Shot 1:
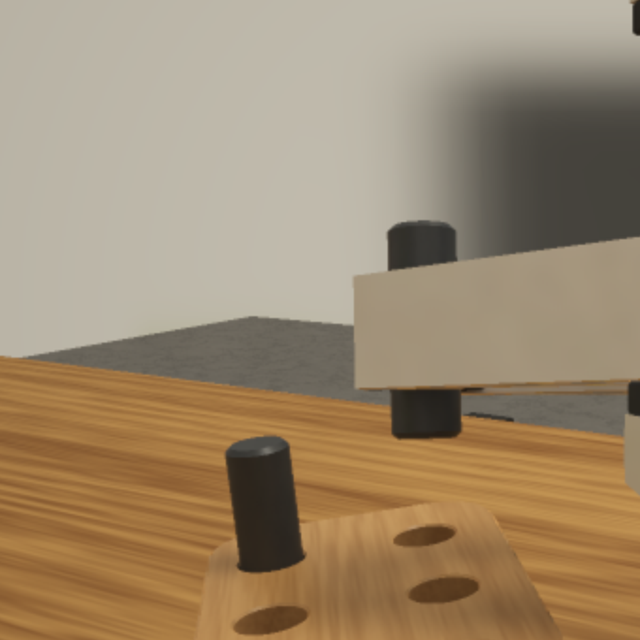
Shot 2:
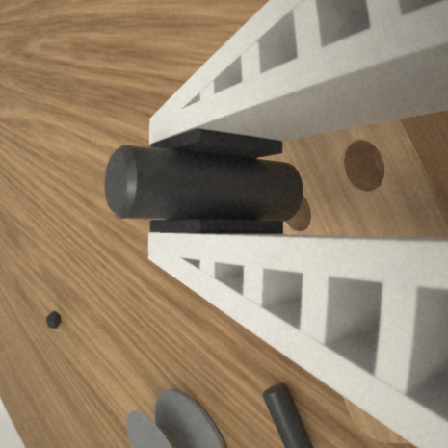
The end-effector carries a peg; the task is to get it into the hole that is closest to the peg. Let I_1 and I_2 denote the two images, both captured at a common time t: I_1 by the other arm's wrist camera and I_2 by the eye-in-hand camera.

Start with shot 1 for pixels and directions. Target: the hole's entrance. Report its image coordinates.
(443, 588)

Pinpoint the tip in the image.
(426, 438)

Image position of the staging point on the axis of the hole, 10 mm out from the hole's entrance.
(436, 527)

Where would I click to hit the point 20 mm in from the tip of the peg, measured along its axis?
(423, 310)

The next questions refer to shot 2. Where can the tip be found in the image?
(285, 192)

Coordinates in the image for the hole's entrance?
(362, 166)

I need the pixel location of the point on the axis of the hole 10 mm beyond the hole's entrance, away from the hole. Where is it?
(334, 175)

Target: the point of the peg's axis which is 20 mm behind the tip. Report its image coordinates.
(193, 185)

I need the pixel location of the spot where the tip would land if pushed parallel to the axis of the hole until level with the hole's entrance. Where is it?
(362, 166)

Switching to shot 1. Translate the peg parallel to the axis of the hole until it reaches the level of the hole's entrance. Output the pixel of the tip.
(443, 588)

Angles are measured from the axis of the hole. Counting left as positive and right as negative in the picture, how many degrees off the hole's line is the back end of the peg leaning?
-5°

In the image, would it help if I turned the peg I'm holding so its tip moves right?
Yes

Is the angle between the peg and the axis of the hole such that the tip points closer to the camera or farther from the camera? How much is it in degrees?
16 degrees closer

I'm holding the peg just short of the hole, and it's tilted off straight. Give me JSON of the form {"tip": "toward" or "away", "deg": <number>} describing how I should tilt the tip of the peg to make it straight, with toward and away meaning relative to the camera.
{"tip": "away", "deg": 16}

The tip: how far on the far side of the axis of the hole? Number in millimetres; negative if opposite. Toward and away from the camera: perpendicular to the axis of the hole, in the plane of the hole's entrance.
0.0

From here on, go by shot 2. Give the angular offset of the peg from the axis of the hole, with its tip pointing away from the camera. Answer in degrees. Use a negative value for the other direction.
3
